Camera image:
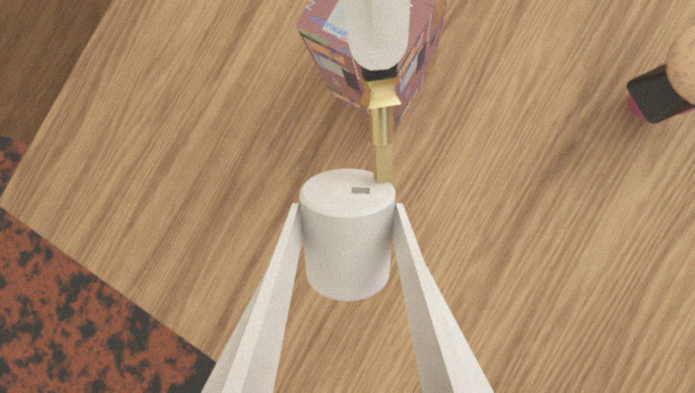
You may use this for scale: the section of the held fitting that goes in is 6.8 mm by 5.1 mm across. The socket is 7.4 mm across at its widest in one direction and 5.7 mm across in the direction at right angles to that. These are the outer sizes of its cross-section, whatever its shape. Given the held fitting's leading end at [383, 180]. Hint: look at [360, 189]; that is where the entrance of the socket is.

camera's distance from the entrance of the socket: 14.1 cm
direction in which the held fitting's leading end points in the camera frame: [0.08, 0.85, 0.51]
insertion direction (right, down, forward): [0.00, 0.86, 0.50]
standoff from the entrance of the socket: 1.0 mm
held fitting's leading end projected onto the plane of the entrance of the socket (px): [382, 182]
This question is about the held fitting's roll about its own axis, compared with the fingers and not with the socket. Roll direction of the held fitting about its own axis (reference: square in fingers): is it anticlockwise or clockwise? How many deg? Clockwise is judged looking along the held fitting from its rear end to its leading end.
Hard to tell from this view: probably between 2° clockwise and 27° anticlockwise. I'd look again from closer, or from another side.
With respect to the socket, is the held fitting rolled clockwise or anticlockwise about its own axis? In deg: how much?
Unclear from this view: somewhere between 14° anticlockwise and 43° anticlockwise. I'd look again from closer, or from another side.
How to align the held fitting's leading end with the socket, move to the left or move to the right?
left
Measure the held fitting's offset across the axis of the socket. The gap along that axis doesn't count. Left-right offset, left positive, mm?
-9.3 mm
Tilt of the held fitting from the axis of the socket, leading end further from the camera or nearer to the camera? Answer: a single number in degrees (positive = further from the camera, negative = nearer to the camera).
1
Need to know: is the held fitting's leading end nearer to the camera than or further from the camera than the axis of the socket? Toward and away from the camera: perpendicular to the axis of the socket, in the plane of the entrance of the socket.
further
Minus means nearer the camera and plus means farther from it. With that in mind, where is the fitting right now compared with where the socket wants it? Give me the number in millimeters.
+7.2 mm
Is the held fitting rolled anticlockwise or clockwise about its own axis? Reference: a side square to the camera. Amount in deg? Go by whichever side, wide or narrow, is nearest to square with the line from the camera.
Hard to tell from this view: probably between 5° anticlockwise and 35° anticlockwise. I'd look again from closer, or from another side.
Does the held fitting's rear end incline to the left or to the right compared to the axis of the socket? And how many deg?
left, 5°
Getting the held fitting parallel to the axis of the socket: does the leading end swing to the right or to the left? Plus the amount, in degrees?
left, 5°
